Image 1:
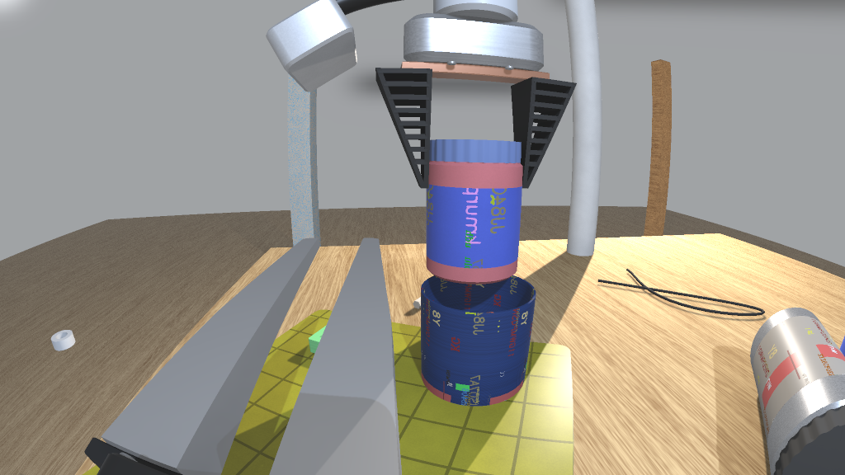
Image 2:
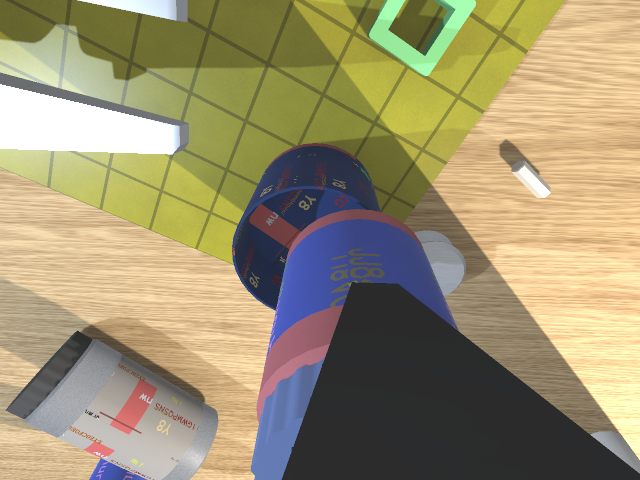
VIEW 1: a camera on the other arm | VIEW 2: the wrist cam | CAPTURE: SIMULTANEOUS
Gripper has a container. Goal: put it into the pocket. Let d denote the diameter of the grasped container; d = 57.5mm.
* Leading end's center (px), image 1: (471, 269)
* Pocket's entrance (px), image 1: (478, 288)
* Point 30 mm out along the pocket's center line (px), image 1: (480, 238)
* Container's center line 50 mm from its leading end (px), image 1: (474, 190)
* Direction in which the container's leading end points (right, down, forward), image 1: [-0.01, 0.97, 0.24]
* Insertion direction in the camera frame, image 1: [-0.01, 0.97, 0.24]
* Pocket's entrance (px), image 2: (310, 260)
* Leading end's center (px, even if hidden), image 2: (354, 269)
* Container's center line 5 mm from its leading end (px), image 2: (355, 276)
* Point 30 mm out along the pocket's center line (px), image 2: (306, 306)
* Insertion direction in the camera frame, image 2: [0.03, -0.51, 0.86]
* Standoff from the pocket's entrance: 5.6 mm
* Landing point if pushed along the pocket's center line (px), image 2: (354, 262)
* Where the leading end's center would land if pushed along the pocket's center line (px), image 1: (471, 277)

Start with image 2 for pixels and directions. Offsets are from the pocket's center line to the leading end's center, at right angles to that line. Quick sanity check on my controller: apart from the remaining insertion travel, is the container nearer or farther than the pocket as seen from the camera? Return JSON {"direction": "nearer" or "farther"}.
{"direction": "farther"}

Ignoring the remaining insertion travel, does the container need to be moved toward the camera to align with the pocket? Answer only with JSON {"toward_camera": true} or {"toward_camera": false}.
{"toward_camera": true}

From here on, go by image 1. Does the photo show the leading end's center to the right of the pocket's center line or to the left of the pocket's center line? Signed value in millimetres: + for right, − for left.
-4.8

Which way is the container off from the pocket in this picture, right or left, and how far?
Left, 4.8 mm
